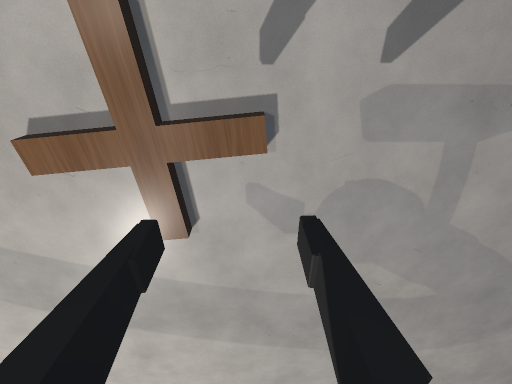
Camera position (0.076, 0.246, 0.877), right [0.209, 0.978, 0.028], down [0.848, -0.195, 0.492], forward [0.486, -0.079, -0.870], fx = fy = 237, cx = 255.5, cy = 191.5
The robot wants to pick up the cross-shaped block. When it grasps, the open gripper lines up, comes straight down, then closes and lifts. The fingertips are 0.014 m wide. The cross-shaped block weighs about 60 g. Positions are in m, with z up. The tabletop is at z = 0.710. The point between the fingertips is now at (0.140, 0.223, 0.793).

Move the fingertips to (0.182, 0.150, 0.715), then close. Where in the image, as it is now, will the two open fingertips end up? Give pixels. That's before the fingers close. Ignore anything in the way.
(129, 227) and (202, 225)

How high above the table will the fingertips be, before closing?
0.005 m

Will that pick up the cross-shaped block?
Yes

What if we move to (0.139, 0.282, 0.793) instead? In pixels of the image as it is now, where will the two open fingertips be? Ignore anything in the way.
(293, 206) and (435, 203)

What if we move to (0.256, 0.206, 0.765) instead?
(211, 326) and (287, 323)

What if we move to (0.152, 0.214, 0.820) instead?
(129, 308) and (291, 303)

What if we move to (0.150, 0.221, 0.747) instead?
(187, 199) and (283, 197)
